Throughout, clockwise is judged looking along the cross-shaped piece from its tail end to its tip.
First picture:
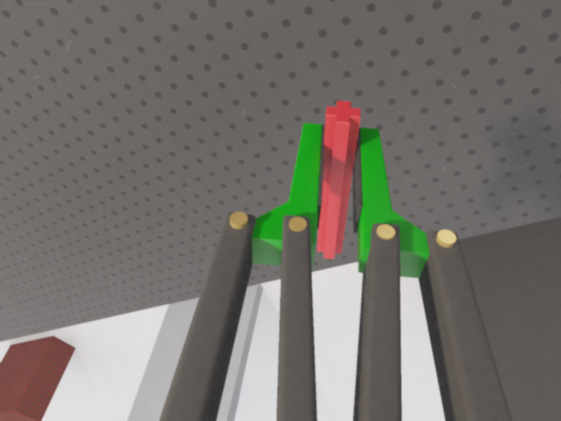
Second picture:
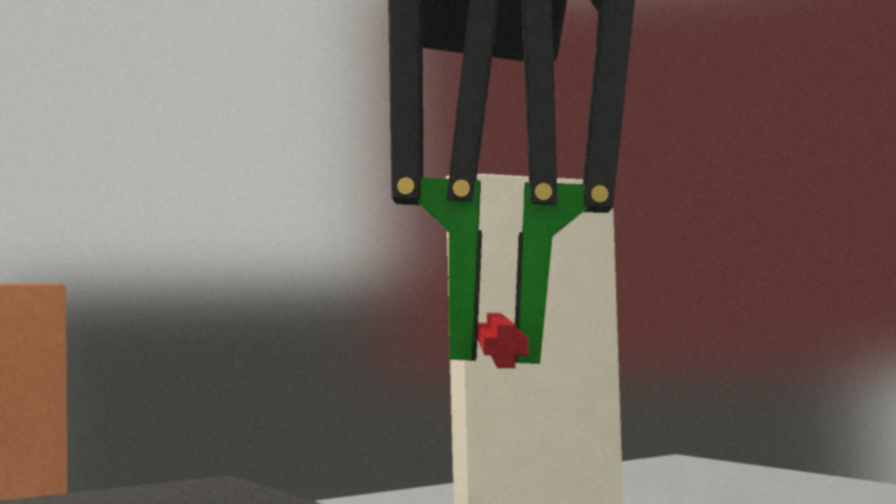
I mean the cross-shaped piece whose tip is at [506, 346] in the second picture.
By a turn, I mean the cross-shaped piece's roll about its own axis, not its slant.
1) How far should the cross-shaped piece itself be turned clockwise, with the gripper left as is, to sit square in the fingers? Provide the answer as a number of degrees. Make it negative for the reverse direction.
-2
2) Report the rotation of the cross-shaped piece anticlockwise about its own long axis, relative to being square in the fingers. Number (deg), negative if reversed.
-2
